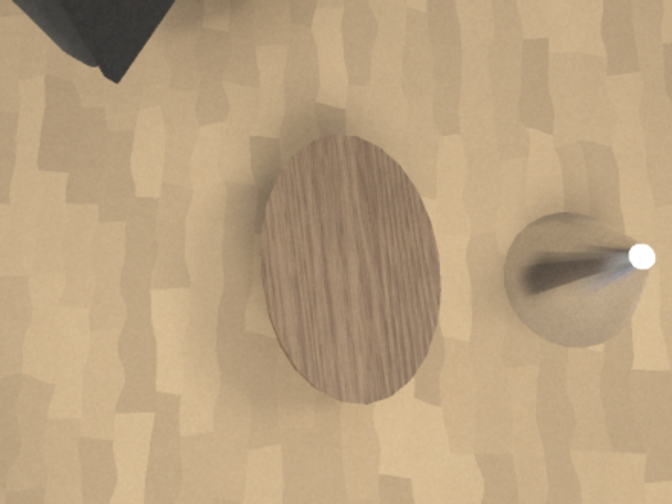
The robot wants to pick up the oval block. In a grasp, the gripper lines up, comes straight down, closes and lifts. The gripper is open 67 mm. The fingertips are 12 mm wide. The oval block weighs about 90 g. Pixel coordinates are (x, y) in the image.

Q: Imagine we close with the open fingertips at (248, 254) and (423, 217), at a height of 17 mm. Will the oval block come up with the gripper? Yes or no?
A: Yes
